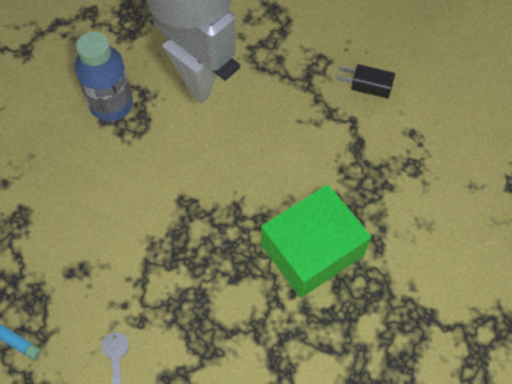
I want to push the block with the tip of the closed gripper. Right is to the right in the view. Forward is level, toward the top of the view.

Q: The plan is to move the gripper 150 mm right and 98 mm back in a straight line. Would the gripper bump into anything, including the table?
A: No
